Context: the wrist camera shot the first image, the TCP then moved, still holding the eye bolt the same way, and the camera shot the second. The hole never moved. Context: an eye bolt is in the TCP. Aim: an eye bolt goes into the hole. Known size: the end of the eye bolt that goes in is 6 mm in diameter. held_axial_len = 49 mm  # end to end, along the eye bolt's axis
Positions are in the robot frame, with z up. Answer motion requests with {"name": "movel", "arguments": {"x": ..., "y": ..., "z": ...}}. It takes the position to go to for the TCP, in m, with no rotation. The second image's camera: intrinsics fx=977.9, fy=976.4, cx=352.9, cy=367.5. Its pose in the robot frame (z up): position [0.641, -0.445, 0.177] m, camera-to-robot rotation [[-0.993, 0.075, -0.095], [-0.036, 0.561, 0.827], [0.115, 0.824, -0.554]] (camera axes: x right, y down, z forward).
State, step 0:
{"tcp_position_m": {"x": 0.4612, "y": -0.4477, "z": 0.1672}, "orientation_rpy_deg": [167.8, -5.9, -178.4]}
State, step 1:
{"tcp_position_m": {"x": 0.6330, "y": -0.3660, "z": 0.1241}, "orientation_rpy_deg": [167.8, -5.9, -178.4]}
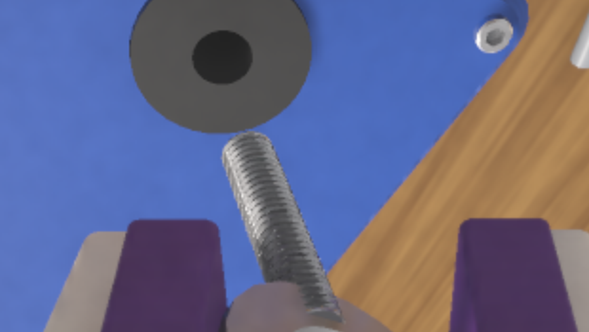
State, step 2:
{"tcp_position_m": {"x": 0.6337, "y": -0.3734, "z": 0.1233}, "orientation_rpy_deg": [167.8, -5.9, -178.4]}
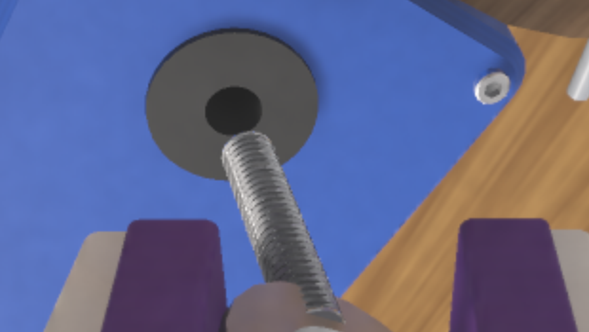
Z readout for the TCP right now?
0.1233 m

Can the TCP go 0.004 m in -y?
{"name": "movel", "arguments": {"x": 0.6337, "y": -0.3774, "z": 0.1233}}
